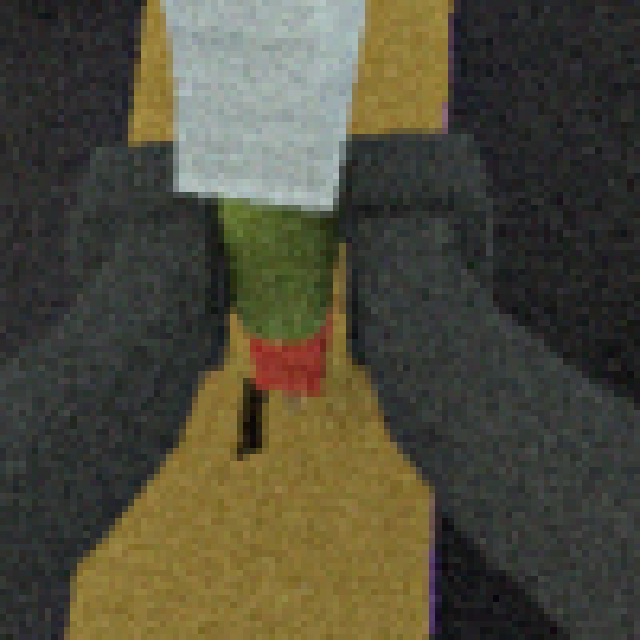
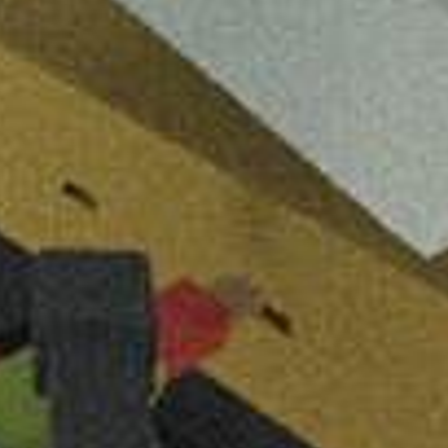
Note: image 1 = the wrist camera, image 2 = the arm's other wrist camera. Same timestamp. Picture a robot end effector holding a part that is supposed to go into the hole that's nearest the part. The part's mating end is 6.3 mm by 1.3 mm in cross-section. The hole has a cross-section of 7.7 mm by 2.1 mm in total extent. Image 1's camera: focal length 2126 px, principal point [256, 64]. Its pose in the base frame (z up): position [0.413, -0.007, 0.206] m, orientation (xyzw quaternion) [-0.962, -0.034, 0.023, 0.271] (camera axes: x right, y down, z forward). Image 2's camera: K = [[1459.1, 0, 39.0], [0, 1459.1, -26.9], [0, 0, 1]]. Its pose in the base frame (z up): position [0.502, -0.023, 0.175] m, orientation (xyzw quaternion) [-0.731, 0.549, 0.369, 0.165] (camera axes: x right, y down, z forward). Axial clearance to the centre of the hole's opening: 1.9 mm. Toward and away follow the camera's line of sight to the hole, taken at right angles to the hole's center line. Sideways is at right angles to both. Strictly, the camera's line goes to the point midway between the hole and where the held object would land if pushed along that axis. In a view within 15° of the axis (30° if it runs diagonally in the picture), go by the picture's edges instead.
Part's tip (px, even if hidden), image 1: [298, 387]
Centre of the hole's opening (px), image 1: [253, 417]
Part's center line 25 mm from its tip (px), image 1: [287, 256]
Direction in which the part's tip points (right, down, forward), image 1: [0.05, 0.51, 0.86]
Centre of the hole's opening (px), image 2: [268, 315]
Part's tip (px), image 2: [251, 286]
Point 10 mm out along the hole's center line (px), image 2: [216, 342]
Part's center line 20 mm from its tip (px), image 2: [142, 346]
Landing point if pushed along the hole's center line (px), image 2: [260, 281]
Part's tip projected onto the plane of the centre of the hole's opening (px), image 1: [299, 396]
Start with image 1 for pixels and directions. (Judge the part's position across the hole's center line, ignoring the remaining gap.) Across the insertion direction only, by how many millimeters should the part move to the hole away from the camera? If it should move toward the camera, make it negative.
-2 mm
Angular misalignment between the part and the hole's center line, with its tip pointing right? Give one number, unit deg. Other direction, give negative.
+1
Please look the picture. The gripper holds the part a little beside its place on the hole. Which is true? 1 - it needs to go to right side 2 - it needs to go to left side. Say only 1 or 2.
2
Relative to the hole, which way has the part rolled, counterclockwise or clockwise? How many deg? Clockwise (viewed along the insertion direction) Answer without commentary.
5° clockwise
